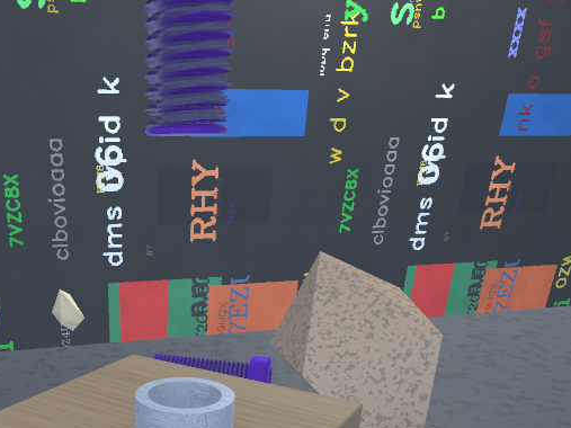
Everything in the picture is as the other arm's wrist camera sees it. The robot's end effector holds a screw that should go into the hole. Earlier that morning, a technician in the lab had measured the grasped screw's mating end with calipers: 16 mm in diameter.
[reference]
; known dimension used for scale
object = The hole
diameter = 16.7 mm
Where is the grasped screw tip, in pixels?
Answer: (186, 134)

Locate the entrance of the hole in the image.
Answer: (184, 394)

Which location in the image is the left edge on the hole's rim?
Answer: (147, 393)

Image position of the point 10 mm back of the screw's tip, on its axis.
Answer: (188, 71)

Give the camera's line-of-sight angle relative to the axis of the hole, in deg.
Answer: 69°

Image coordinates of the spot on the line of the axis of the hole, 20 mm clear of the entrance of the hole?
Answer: (187, 305)

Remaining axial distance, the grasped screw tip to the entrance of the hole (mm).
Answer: 51.9 mm

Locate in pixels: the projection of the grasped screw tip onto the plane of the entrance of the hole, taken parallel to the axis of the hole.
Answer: (180, 395)

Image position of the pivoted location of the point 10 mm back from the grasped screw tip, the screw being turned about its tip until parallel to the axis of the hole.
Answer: (188, 71)

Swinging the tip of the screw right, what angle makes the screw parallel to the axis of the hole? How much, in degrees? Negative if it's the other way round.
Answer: 0

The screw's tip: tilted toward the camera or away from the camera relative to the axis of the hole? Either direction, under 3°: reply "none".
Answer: none
